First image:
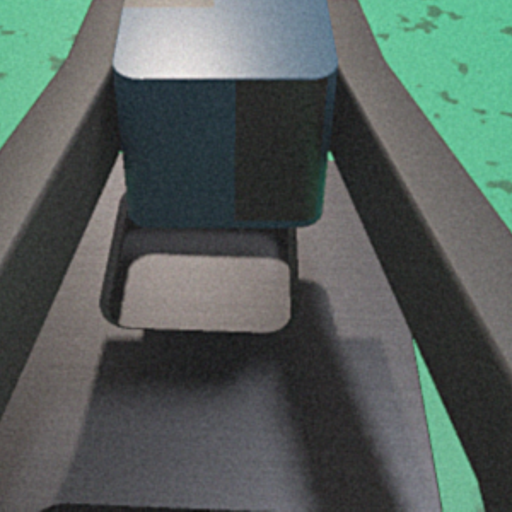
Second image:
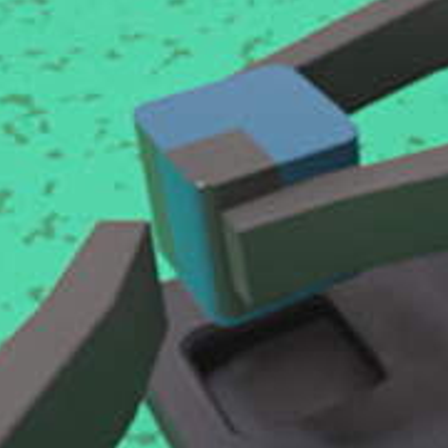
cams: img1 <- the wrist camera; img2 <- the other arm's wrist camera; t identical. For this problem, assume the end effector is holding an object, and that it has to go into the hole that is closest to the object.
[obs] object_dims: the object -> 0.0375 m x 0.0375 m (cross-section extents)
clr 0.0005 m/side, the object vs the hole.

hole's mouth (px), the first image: (203, 250)
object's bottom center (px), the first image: (225, 157)
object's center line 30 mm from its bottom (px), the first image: (225, 39)
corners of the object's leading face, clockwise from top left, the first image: (141, 97), (308, 97), (325, 228), (124, 228)
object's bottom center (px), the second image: (261, 256)
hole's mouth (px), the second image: (285, 355)
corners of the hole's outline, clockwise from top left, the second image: (180, 339), (321, 283), (395, 372), (243, 438)
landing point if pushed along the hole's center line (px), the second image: (275, 344)
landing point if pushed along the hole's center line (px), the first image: (225, 249)
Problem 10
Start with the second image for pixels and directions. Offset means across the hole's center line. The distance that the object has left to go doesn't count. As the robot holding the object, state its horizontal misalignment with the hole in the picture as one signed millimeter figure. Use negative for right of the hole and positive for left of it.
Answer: +2.0 mm
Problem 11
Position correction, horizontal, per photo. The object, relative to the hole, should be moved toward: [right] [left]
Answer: Right
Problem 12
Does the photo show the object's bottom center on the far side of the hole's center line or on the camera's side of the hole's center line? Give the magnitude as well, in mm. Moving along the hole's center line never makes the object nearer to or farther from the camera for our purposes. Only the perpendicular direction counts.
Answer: far side, 4.4 mm
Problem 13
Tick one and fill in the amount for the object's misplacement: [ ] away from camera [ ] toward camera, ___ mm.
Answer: Away from camera, 4.4 mm
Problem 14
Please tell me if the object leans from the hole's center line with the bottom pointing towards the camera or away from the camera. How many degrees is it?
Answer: towards, 0.6 degrees
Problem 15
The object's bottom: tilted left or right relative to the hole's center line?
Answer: left
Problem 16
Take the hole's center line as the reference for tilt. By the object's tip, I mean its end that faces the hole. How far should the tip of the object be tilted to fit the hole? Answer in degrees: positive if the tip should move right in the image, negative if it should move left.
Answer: +1.8°
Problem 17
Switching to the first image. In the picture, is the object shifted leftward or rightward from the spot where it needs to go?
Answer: It's shifted rightward.
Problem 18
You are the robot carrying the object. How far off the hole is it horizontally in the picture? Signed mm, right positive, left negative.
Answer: +4.9 mm
